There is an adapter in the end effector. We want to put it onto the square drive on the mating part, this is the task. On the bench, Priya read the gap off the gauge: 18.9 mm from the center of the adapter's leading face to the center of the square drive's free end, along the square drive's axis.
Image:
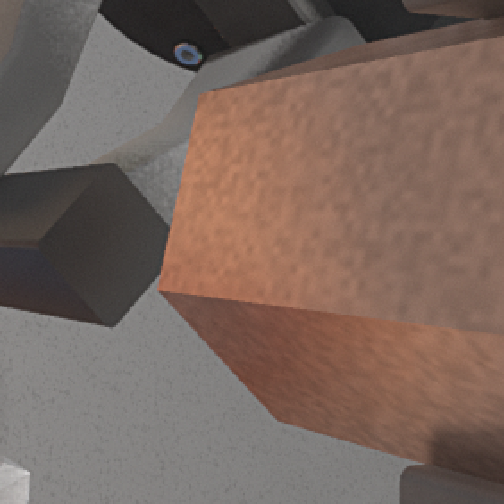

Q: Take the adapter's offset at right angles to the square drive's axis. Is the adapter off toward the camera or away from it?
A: away
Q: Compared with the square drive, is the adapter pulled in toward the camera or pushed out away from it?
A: Pushed out
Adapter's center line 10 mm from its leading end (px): (447, 234)
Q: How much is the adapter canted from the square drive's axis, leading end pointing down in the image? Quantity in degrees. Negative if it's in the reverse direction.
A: -1
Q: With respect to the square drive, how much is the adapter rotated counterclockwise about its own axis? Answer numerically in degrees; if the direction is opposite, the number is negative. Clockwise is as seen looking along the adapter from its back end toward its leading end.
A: -28
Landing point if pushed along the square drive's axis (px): (145, 229)
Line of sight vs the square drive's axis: 38°
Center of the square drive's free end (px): (111, 245)
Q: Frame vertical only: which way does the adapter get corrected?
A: Toward the bottom
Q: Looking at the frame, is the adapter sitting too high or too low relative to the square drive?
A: Too high
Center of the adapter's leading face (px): (313, 231)
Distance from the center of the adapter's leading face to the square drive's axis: 4.4 mm
